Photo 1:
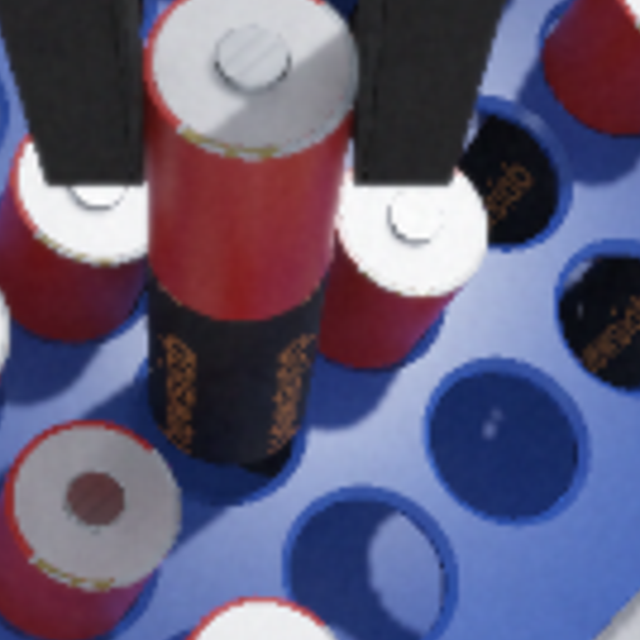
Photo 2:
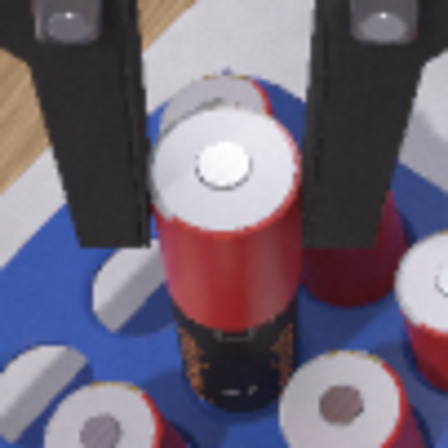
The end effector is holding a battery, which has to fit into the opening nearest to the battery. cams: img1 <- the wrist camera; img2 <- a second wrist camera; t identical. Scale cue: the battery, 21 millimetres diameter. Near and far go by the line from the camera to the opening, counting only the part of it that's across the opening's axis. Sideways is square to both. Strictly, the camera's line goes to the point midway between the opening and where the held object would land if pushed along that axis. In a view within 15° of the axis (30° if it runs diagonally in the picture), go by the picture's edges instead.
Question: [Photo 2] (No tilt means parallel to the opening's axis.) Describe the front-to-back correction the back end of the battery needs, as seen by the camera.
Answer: Leaning away from the camera

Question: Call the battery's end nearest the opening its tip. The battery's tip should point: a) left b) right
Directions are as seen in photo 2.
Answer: b

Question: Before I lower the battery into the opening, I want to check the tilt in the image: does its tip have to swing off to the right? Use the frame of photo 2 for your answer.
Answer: Yes

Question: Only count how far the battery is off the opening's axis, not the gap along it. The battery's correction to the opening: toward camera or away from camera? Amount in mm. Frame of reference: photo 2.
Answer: Away from camera, 1.2 mm.
